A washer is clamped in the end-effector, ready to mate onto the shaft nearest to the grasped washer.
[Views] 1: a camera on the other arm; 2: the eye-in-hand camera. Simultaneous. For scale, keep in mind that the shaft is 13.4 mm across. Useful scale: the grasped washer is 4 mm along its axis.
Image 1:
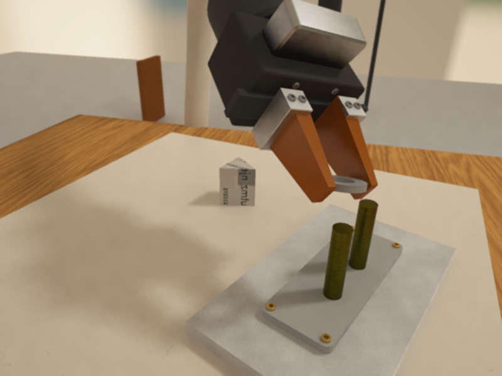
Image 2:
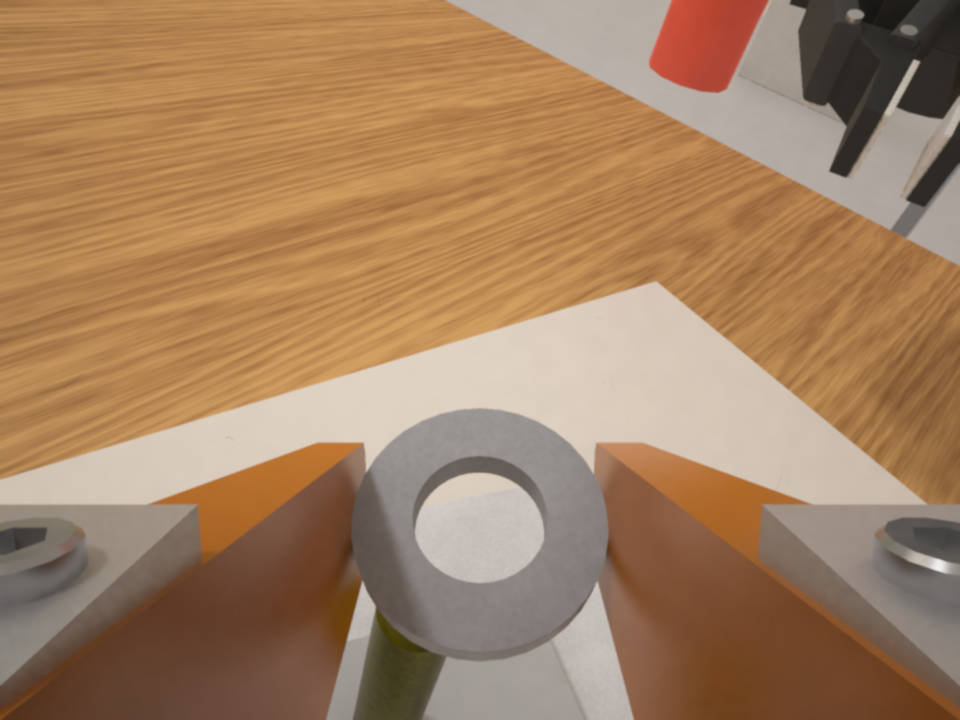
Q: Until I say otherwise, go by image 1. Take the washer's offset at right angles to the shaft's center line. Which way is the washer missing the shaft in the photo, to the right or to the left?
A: It's missing it to the left.
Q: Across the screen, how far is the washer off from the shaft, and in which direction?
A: 5.2 mm to the left
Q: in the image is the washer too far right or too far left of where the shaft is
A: too far left
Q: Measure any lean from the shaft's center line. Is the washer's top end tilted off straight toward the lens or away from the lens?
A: Away from the lens, 14.9 degrees.
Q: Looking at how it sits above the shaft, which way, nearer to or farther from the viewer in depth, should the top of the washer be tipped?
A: Toward the viewer
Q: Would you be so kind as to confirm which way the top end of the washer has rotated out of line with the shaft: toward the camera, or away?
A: Away
